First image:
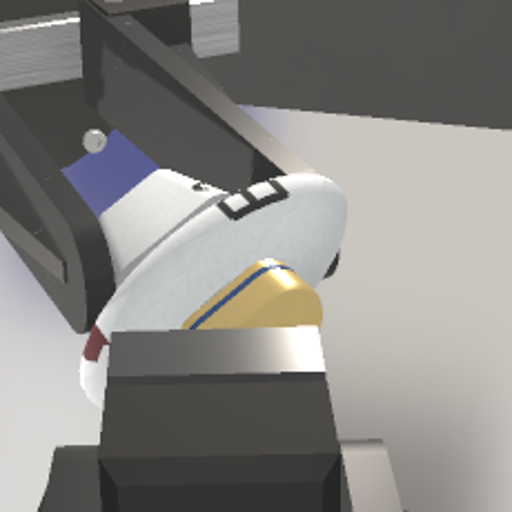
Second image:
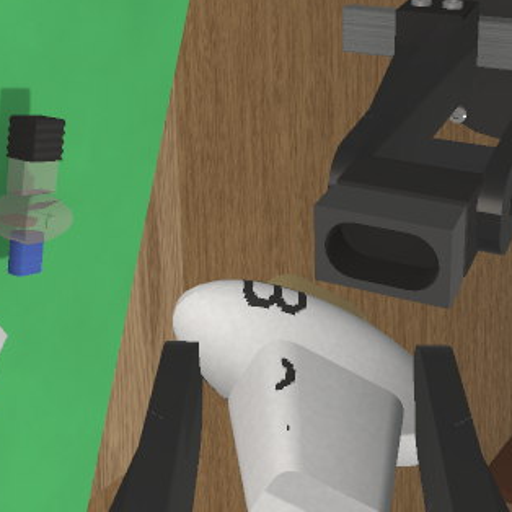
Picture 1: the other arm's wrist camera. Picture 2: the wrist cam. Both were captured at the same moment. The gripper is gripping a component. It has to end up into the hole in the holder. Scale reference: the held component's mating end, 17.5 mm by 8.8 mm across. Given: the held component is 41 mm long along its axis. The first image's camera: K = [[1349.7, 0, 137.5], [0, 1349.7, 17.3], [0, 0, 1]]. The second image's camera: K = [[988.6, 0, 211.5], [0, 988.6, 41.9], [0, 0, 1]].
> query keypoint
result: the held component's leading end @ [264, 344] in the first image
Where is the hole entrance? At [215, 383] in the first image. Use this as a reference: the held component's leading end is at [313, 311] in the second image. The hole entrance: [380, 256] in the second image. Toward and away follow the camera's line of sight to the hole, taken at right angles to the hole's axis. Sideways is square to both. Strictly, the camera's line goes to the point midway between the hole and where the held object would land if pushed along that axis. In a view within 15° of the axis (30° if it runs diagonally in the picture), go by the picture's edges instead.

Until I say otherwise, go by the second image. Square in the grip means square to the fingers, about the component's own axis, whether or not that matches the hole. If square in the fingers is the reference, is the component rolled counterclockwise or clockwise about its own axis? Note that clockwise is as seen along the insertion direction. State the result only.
clockwise

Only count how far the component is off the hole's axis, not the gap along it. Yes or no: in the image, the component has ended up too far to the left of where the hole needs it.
Yes

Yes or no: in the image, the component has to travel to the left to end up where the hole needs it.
No

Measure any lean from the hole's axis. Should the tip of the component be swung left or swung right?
It should be swung right.

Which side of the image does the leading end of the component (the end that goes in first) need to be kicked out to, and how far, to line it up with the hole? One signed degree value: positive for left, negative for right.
-20°

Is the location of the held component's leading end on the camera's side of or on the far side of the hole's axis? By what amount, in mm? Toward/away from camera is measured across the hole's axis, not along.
6.0 mm to the far side

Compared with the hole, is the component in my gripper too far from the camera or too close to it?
It's too far from the camera.

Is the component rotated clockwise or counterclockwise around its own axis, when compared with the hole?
clockwise
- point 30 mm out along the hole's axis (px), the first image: [211, 254]
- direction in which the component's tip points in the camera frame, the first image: [0.34, 0.24, -0.91]
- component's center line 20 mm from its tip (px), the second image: [315, 399]
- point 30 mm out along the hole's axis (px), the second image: [309, 360]
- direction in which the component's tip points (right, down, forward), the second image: [0.08, -0.31, 0.95]
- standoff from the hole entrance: 13.7 mm
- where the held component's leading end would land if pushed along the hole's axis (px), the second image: [344, 268]
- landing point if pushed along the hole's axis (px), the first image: [271, 410]

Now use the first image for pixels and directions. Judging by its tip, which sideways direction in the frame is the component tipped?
Right
